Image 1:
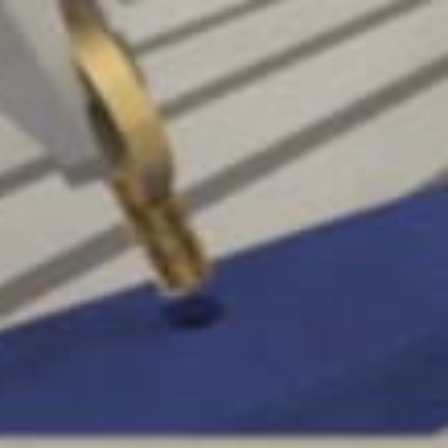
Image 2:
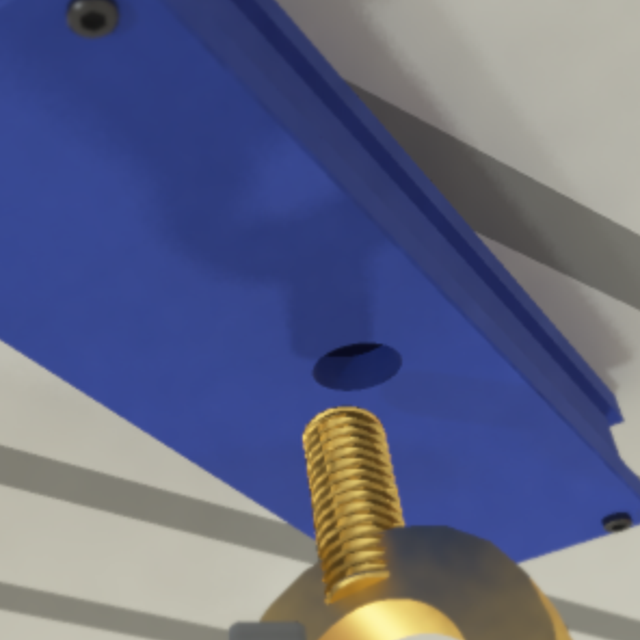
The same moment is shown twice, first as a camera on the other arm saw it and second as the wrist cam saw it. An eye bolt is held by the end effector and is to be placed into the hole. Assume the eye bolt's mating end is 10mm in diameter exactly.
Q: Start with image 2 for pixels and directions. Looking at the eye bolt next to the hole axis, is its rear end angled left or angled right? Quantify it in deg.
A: 0°
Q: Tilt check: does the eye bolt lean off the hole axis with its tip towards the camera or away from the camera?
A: Away
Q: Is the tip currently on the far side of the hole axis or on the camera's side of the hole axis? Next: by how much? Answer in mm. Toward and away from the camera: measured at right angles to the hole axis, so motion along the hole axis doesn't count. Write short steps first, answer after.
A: Image 2: tip at (343, 434), hole at (357, 367)
Image 1: tip at (186, 277), hole at (193, 312)
Let g be the gap along the axis, d the offset away from image 2's camera, and s the offset to the right in image 2
s ≈ -3.2 mm
In image 2 it looks 7.3 mm out along the axis: 0.87 g + 0.5 d + 0.01 s = 7.3
In image 1 it looks -0.6 mm across the axis (right is positive): 1.0 d - 0.03 s = -0.6
Solving: g = 8.8 mm, d = -0.7 mm
Answer: 0.7 mm to the camera's side
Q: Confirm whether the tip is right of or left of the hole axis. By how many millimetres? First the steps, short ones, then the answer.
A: Tip at (343, 434), hole at (357, 367)
Gap along the axis ≈ 8.9 mm
Pushed straight in, it lands at (331, 369)
Its miss has a component of 26.0 px left
Scale that way ≈ 8.11 px/mm
Offset = 26.0 / 8.11 = 3.2 mm
Answer: 3.2 mm left
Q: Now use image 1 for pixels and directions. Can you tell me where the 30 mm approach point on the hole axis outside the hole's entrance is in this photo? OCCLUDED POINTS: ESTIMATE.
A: (178, 158)
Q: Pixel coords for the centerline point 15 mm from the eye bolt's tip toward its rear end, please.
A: (150, 207)
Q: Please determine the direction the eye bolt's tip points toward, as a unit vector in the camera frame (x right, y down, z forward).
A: [0.36, 0.82, 0.44]
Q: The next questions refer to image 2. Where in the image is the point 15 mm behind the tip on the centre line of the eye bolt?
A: (360, 535)
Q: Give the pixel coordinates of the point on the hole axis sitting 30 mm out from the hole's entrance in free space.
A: (408, 614)
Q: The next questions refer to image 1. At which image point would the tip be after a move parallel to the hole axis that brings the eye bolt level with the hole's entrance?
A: (190, 322)
